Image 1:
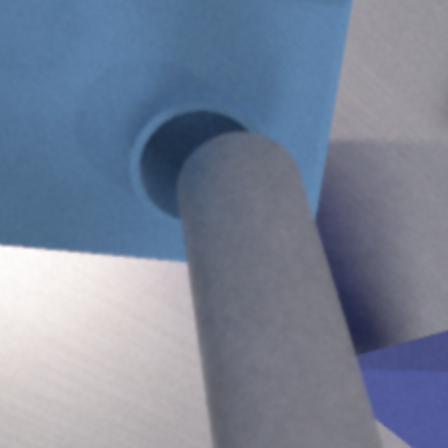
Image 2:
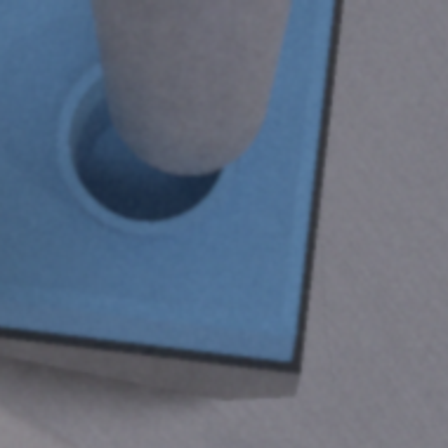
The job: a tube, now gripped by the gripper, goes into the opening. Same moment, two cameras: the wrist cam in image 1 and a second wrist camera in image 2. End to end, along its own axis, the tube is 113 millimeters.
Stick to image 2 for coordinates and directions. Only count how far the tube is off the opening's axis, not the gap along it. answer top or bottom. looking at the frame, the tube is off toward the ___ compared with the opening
top
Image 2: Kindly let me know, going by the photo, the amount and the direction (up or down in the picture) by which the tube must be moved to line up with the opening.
Down, 2.1 mm
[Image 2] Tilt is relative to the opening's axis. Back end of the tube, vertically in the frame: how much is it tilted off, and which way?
3°, down
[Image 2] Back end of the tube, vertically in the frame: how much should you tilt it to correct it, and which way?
3°, up
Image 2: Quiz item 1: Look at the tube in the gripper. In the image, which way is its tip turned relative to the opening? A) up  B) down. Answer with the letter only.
A
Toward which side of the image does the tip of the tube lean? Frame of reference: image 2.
Left
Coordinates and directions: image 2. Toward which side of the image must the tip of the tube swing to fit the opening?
Right
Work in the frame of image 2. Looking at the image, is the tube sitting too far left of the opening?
No
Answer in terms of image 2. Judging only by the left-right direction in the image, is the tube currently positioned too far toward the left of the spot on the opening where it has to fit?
No
